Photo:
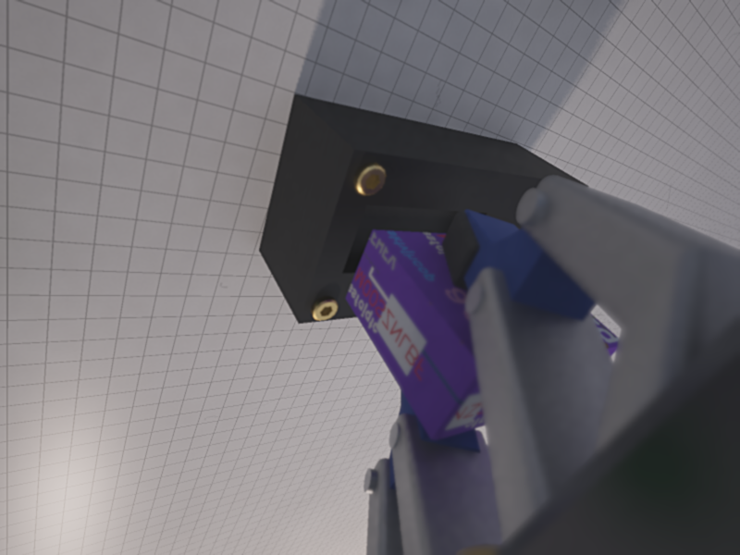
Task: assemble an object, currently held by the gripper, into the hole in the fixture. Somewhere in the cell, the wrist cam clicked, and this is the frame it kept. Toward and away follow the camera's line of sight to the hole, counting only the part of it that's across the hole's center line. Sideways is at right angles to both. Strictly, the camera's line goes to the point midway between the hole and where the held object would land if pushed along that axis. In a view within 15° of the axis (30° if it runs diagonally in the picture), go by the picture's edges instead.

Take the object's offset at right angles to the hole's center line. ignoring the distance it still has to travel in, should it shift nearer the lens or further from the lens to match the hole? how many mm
further from the lens, 5.7 mm
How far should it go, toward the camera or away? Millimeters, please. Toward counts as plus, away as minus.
-5.7 mm
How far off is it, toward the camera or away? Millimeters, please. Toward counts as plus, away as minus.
+5.7 mm
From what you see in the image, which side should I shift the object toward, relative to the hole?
The right
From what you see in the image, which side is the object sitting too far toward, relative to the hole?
The left
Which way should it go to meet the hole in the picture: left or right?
Right
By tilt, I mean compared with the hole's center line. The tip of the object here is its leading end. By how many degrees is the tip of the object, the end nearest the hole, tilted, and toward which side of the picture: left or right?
2° to the right
